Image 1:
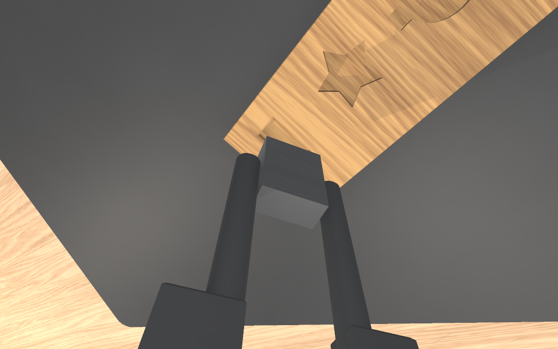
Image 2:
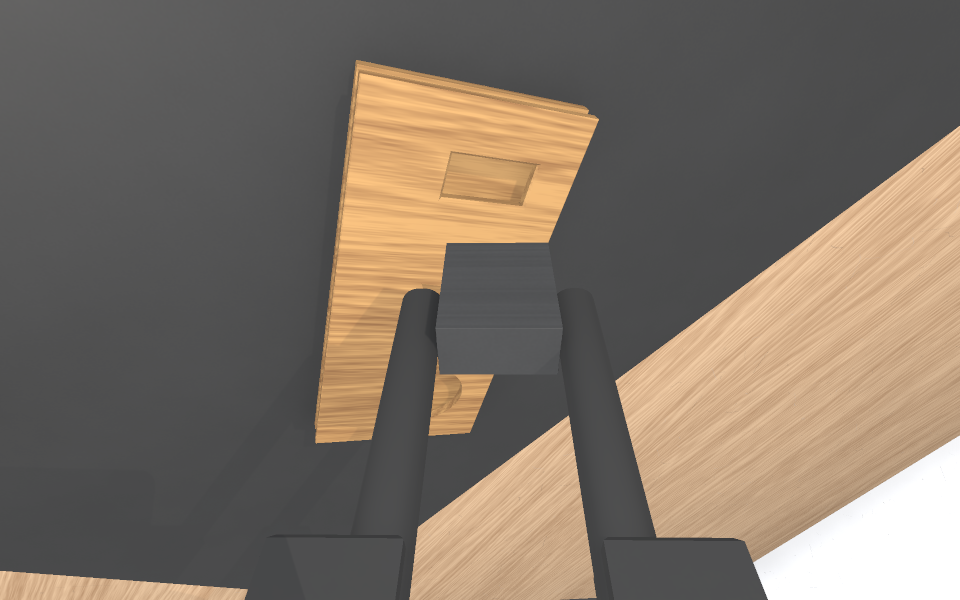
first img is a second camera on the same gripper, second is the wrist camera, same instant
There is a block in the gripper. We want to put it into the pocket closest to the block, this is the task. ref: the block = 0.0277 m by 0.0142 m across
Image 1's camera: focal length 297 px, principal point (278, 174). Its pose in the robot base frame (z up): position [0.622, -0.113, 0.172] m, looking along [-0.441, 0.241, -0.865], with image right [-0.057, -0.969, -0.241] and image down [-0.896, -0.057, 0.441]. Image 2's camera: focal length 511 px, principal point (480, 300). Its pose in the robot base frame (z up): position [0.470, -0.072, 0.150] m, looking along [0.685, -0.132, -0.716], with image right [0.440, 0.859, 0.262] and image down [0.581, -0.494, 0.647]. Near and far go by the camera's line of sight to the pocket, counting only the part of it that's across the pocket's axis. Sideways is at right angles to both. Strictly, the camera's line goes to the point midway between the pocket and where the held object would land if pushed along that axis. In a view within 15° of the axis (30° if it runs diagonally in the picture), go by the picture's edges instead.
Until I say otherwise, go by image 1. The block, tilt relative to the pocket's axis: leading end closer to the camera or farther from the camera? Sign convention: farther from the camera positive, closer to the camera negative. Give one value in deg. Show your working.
Leading end at (288, 156)
30 mm back along its center line: (288, 198)
If it were straight, that would be at (272, 186)
The difference has a component of 3.6 px farther from the camera
At about 2.08 px/mm, that's 3.6 / 2.08 = 1.7 mm
Its back end leans asin(1.7 / 30) = 3° that way, so its leading end points closer to the camera
Answer: -3
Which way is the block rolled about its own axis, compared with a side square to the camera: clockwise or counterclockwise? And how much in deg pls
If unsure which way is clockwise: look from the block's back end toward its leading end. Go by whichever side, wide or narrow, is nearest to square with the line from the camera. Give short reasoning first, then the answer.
Across its leading end, its midline runs from (261, 147) to (313, 165)
Square to the camera, that would run from (259, 157) to (316, 156)
So it's rolled about 24° clockwise
Answer: clockwise, 24°
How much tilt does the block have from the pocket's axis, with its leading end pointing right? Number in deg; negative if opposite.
-16
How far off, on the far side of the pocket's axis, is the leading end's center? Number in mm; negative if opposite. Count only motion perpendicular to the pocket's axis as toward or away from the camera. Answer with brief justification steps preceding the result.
Image 1: leading end at (288, 156), pocket at (283, 143)
Image 2: leading end at (497, 264), pocket at (490, 182)
Let g be the gap along the axis, d the offset away from image 1's camera, and s the offset to the right in image 1
s ≈ 5.9 mm
In image 1 it looks 4.3 mm out along the axis: 0.42 g + 0.91 d - 0.04 s = 4.3
In image 2 it looks 20.4 mm out along the axis: 0.55 g - 0.72 d - 0.44 s = 20.4
Solving: g = 30.1 mm, d = -8.9 mm
Answer: -8.9
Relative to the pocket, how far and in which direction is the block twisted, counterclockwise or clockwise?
It's twisted 16° counterclockwise.
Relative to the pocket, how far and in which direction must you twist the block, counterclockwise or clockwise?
Twist it 16° clockwise.
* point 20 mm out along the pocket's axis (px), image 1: (274, 156)
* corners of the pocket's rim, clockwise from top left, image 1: (273, 118), (309, 150), (293, 166), (257, 135)
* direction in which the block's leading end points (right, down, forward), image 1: [0.02, -0.61, 0.79]
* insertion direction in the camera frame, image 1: [0.24, -0.44, 0.86]
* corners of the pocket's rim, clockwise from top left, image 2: (452, 154), (537, 166), (523, 207), (441, 198)
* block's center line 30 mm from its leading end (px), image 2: (498, 335)
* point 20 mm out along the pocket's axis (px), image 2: (509, 215)
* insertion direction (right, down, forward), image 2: [-0.26, -0.65, 0.72]
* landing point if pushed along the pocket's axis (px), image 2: (470, 208)
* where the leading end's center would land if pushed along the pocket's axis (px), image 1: (299, 136)
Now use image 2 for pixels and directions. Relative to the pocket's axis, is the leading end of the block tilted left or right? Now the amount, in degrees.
right, 13°
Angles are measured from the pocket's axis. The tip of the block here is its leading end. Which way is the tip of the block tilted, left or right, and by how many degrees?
Right, 13 degrees
